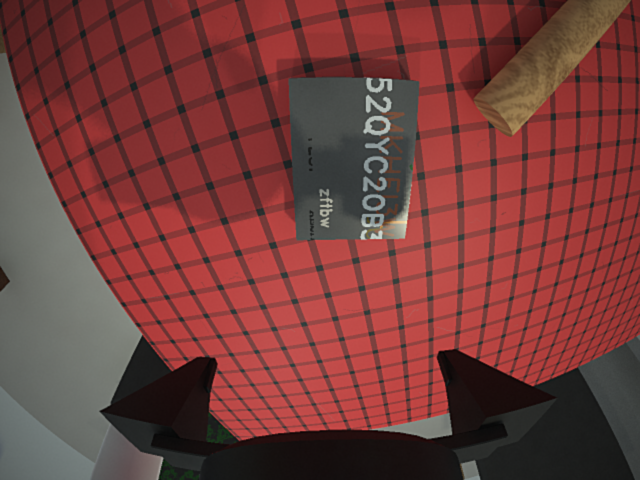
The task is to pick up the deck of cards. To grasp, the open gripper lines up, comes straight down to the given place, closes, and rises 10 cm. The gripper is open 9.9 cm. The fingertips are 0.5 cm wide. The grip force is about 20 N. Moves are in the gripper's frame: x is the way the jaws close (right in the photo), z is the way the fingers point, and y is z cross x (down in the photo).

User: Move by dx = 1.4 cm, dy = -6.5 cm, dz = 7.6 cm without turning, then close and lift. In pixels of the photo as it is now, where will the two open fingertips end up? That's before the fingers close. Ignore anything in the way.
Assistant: [255, 163] and [438, 159]

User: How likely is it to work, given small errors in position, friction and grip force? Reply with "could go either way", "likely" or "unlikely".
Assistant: likely

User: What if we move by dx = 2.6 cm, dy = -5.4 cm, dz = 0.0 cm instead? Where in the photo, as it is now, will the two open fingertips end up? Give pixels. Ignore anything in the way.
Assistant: [252, 260] and [525, 249]

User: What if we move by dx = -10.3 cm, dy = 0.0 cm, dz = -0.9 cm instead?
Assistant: [51, 352] and [204, 376]

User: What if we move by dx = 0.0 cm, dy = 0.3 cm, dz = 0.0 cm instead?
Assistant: [218, 364] and [435, 358]

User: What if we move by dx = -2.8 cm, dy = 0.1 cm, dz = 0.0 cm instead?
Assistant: [163, 357] and [375, 361]

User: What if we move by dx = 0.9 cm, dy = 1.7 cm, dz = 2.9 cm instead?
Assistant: [251, 338] and [431, 331]

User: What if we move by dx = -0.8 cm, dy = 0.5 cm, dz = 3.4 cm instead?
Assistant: [219, 316] and [404, 312]

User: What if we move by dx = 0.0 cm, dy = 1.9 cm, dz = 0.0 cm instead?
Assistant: [226, 383] and [428, 377]

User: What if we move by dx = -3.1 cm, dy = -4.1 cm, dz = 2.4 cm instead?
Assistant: [146, 256] and [368, 250]
